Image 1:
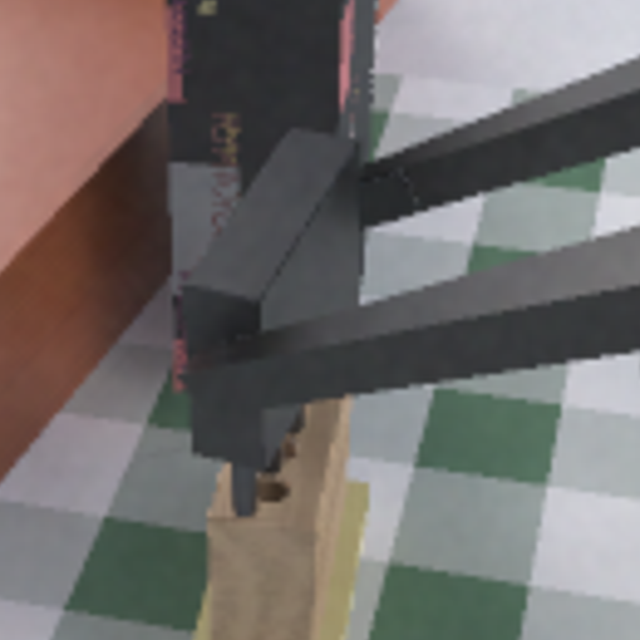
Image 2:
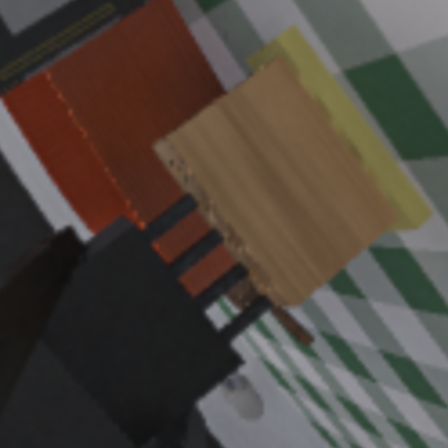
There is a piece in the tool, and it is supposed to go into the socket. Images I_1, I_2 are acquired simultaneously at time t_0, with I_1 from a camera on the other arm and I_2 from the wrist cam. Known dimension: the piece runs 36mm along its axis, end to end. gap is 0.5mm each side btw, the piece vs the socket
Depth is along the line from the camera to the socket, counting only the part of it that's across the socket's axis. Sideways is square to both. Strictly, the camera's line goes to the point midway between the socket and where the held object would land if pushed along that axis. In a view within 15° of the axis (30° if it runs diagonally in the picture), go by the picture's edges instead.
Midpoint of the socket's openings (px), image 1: (284, 427)
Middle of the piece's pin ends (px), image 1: (280, 446)
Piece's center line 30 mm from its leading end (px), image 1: (276, 249)
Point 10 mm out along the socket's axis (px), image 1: (286, 364)
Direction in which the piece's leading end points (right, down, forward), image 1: [0.04, 0.73, 0.68]
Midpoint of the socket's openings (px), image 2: (219, 227)
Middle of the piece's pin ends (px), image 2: (232, 250)
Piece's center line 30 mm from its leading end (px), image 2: (98, 356)
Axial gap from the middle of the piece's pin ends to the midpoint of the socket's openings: 1 mm
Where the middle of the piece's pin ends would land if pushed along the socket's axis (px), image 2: (235, 248)
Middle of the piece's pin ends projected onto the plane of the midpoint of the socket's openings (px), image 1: (280, 451)
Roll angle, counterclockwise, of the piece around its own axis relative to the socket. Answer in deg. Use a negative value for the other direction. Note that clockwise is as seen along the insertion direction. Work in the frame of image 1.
-12
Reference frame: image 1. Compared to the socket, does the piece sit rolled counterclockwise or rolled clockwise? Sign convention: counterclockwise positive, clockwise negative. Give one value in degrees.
-12
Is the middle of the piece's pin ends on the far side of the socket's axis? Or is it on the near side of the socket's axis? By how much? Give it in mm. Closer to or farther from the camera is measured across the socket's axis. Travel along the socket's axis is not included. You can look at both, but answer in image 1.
Near side, 5 mm
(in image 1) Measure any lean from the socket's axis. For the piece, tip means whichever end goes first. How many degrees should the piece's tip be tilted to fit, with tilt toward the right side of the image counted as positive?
-2°
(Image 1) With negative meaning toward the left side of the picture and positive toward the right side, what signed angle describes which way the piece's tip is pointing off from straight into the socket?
+2°
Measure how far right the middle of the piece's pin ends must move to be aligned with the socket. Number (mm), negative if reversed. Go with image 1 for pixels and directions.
0
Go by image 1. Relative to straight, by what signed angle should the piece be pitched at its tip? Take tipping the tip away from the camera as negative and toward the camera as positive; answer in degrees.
+2°
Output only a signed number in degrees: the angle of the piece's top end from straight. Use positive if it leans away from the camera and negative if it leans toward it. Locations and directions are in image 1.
-2
